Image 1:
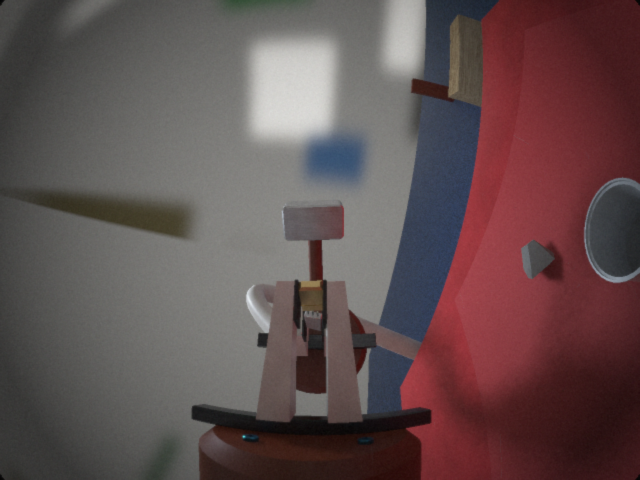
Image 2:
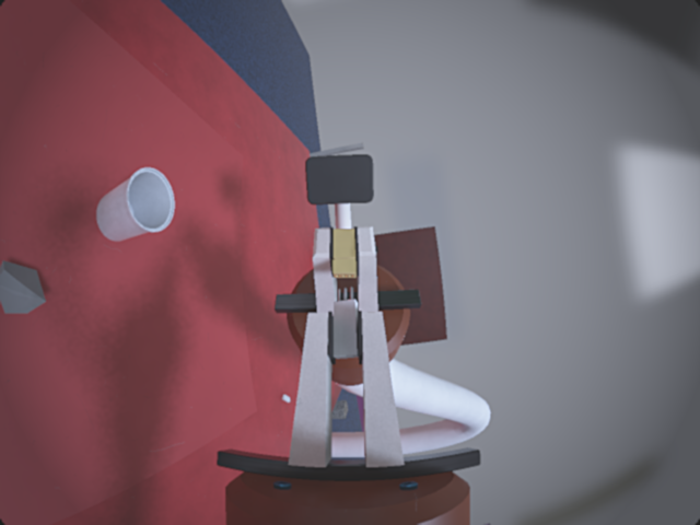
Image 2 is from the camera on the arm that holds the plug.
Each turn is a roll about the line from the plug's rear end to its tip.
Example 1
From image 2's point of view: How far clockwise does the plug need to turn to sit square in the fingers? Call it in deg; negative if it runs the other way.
14

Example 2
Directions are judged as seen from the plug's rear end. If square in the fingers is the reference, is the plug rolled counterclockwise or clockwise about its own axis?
Counterclockwise
